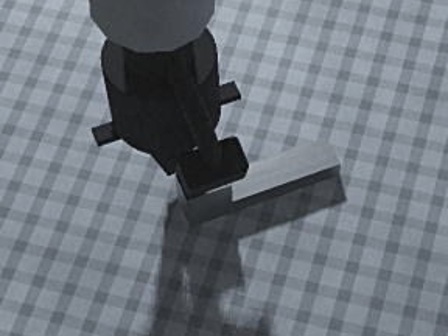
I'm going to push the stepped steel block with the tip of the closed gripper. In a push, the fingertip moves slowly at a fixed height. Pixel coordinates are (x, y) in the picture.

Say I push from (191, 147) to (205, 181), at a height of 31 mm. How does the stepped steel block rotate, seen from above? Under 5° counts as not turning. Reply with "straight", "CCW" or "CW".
CCW
